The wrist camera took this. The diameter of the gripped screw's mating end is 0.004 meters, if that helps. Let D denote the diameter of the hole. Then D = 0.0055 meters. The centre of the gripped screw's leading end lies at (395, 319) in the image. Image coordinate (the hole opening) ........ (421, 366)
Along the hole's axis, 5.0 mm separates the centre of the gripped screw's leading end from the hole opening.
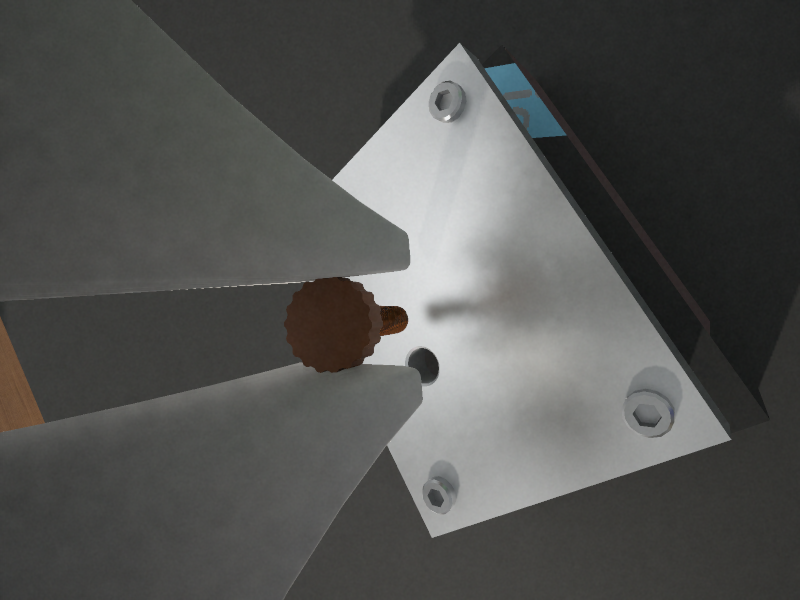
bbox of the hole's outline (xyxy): [406, 348, 437, 384]
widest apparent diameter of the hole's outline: 37 px
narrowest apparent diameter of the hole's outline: 30 px
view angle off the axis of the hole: 34°
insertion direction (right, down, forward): [0.57, -0.08, 0.82]
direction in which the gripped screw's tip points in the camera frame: [0.32, 0.02, 0.95]
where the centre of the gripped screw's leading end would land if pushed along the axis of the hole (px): (414, 316)
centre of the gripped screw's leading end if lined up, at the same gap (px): (403, 373)

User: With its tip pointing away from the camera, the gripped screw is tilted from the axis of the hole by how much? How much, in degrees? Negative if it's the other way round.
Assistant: 17

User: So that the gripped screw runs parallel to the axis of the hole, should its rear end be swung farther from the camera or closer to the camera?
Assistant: farther
